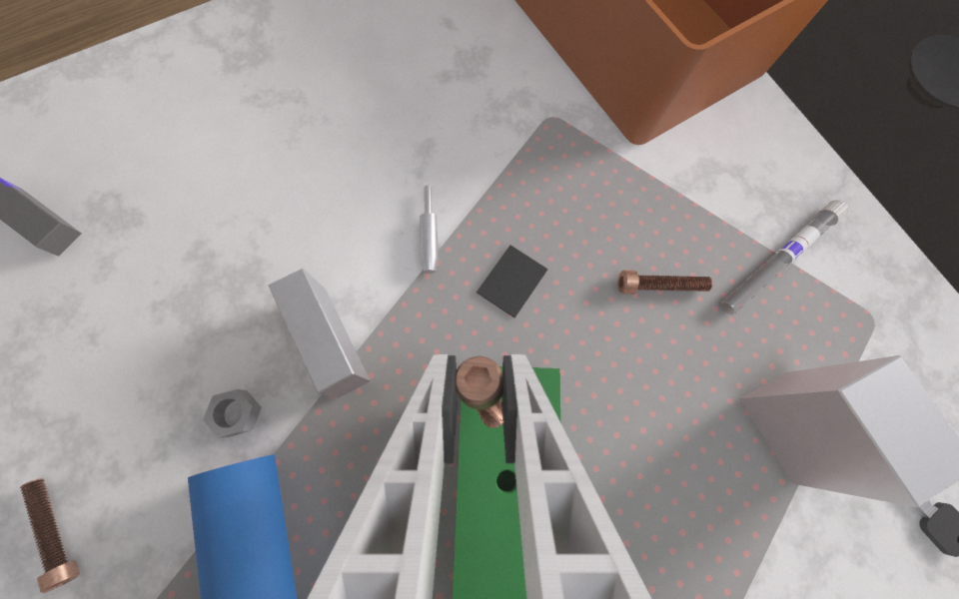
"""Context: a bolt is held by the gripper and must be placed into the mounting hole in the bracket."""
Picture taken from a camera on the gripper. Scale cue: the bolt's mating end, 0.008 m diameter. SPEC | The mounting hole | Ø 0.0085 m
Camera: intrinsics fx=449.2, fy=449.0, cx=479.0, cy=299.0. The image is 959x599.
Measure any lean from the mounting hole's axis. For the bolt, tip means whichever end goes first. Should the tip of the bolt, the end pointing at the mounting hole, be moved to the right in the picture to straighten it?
No
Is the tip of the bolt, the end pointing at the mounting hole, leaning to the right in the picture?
Yes
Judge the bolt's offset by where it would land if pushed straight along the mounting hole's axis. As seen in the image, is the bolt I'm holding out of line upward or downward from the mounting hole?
upward
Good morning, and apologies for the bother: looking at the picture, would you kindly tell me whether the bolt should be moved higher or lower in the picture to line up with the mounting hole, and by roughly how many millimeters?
Lower, by 25 mm
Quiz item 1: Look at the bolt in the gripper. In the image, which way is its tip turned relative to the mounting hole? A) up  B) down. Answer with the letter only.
B
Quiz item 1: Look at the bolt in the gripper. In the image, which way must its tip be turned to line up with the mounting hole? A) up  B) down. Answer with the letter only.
A
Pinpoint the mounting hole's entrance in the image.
[507, 481]
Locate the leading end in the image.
[493, 416]
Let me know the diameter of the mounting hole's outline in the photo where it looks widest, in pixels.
23
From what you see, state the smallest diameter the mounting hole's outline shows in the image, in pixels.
21
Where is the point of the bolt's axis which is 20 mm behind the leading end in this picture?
[487, 402]
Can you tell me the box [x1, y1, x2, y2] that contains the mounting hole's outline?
[496, 470, 517, 492]
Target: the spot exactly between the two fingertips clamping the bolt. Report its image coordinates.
[479, 380]
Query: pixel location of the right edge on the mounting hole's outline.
[517, 481]
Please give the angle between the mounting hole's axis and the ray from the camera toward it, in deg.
9
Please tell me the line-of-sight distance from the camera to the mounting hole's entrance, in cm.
19.5 cm
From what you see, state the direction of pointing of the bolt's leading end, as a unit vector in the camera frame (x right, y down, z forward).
[0.11, 0.44, 0.89]
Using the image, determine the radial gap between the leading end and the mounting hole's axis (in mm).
26
